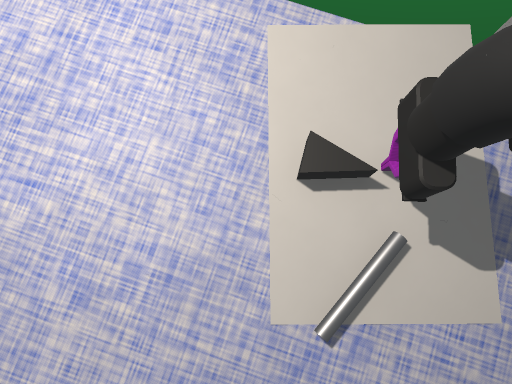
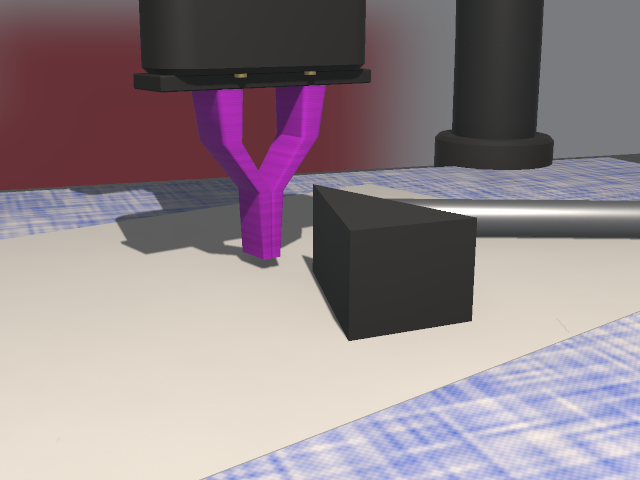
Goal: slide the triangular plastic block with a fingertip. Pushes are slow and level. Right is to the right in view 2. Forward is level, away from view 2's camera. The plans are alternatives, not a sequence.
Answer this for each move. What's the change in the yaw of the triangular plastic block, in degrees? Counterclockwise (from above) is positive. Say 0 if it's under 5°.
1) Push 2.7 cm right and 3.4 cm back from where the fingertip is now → -19
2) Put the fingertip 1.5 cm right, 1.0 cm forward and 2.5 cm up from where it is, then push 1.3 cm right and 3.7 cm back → 0
